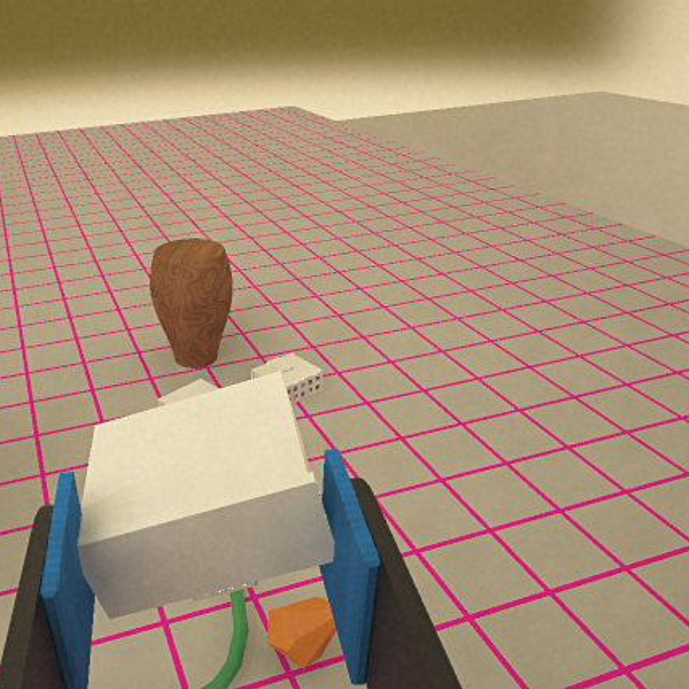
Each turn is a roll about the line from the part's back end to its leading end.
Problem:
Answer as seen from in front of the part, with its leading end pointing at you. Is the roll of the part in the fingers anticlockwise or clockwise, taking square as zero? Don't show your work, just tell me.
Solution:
Clockwise
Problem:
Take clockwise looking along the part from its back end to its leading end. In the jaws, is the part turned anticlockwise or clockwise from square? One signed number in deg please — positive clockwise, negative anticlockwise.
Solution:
-15
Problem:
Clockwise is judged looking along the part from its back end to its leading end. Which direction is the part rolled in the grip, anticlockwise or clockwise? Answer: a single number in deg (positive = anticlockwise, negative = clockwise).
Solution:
15
